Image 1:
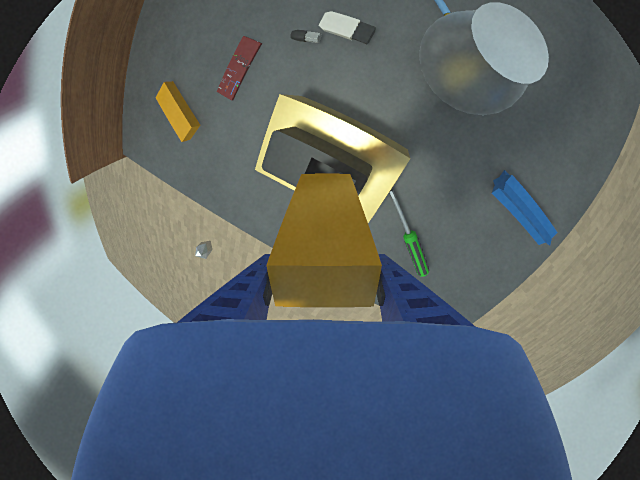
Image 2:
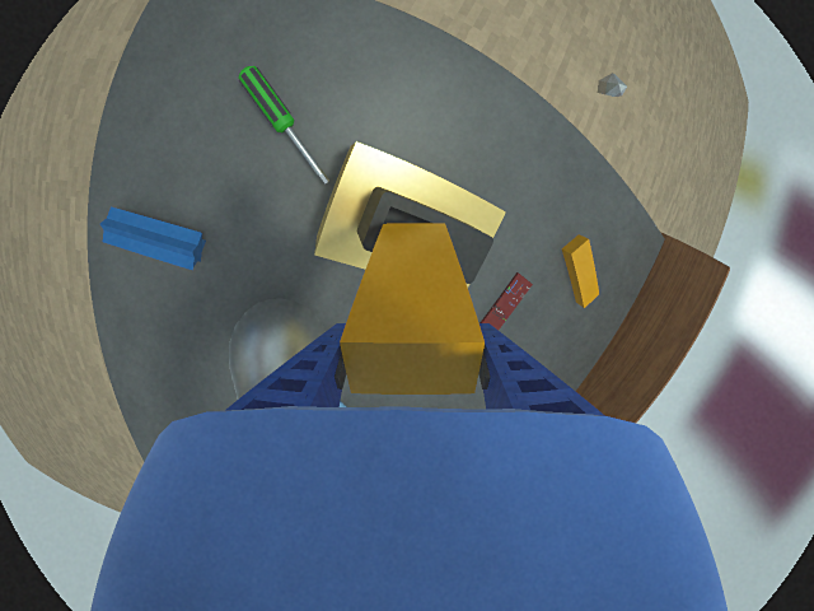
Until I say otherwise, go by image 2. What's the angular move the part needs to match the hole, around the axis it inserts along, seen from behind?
25 degrees clockwise

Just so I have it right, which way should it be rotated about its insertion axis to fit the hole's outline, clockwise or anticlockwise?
Clockwise

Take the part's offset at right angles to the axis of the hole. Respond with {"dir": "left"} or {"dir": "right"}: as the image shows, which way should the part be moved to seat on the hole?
{"dir": "right"}

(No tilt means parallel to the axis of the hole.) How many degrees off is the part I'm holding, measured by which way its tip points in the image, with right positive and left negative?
17°

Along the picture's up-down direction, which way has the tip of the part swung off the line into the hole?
Upward

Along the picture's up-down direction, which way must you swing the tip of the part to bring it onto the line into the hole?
Downward
